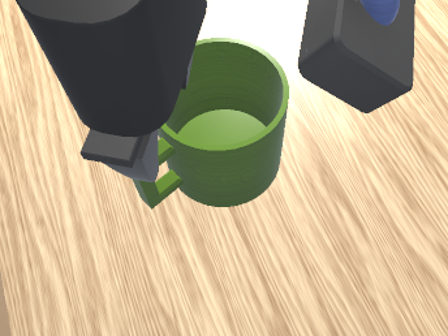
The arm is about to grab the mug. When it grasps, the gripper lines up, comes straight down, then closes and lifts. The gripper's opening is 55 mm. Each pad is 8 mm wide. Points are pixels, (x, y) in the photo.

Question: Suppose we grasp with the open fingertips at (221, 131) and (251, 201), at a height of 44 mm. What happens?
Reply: It's held firmly, and lifts cleanly.
